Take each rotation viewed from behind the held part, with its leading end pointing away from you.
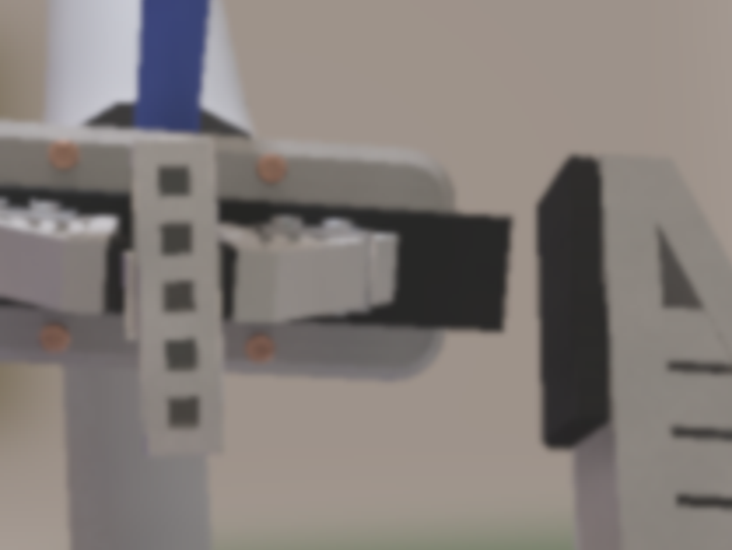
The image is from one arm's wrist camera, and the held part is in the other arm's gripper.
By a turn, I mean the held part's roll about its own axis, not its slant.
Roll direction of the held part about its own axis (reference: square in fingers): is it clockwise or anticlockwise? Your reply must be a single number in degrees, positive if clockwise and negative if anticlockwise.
+6

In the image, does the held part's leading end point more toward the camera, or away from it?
Toward

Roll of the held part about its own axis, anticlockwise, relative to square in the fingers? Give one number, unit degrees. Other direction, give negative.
-6
